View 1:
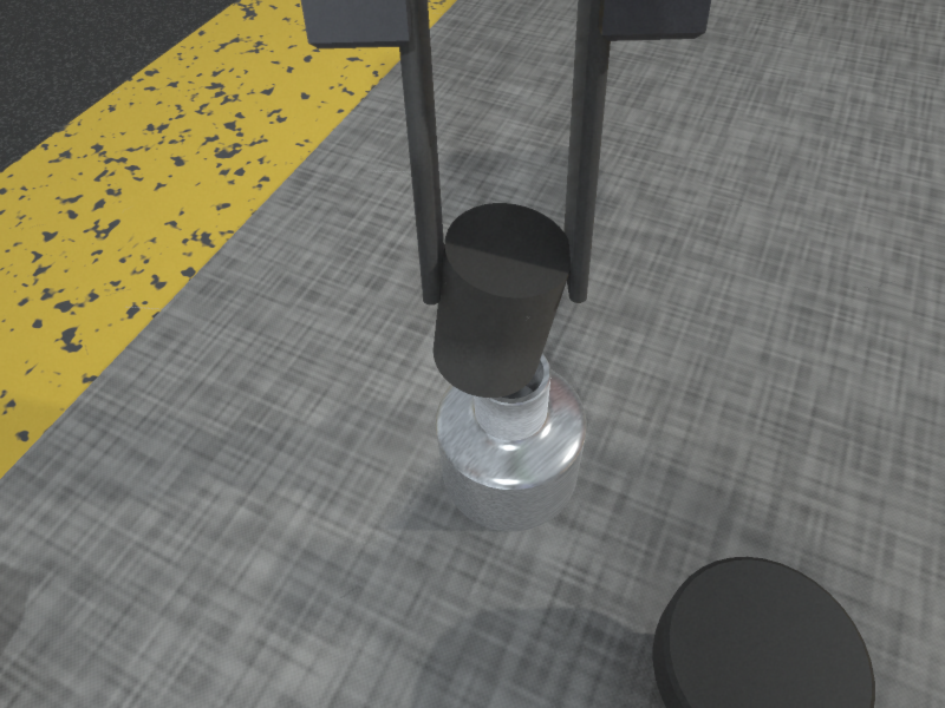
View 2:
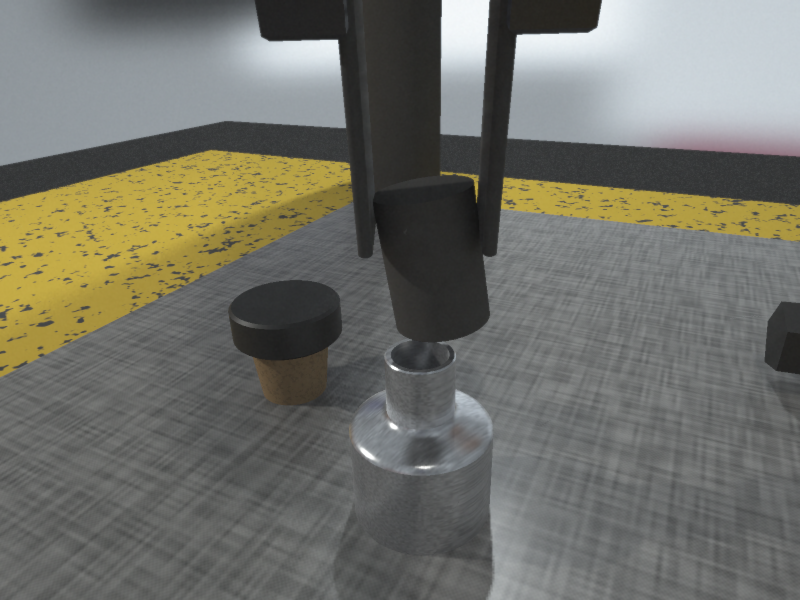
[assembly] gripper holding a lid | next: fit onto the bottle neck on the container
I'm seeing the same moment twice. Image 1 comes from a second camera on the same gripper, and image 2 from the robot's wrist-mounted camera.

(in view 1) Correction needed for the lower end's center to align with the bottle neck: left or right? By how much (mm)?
Right, 5.5 mm
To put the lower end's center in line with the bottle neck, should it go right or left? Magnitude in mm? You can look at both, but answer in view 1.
Right, 5.5 mm
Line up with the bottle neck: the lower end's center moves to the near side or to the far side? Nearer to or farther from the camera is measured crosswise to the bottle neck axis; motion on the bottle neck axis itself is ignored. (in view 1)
Far side
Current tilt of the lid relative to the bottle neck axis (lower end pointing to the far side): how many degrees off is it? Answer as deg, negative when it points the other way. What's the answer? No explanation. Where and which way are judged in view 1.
1
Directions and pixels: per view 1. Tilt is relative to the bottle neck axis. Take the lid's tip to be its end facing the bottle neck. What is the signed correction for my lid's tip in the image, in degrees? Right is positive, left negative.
8°
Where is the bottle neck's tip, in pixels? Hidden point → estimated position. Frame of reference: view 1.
[511, 371]
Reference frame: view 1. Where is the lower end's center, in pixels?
[486, 353]
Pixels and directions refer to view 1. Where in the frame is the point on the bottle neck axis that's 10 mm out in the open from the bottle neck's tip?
[512, 344]
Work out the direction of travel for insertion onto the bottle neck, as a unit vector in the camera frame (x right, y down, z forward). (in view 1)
[0.04, 0.59, 0.81]
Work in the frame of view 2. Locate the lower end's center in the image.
[442, 319]
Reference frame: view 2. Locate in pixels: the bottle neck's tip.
[420, 354]
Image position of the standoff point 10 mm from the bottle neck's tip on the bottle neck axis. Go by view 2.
[419, 316]
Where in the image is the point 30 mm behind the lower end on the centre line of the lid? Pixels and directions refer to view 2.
[423, 195]
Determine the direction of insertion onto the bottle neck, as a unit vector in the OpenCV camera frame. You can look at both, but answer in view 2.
[0.03, 0.90, 0.43]
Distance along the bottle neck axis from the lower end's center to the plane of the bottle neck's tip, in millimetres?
8.6 mm
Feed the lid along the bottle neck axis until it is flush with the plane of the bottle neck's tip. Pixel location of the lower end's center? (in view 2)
[442, 351]
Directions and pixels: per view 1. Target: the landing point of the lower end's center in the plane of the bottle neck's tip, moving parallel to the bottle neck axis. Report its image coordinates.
[486, 376]
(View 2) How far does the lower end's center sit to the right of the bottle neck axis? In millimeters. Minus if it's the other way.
5.4
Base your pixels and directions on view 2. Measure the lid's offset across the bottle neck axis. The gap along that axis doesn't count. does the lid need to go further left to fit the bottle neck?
yes
